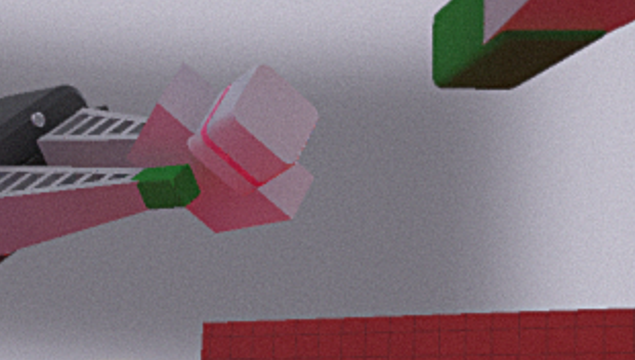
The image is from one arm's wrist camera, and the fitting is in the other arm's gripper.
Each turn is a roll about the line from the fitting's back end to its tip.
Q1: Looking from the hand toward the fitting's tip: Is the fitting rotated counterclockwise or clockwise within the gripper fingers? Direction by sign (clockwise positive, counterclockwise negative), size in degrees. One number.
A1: 15.9
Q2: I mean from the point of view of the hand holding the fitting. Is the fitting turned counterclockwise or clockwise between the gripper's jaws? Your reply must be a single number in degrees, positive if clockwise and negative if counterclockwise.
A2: 15.9
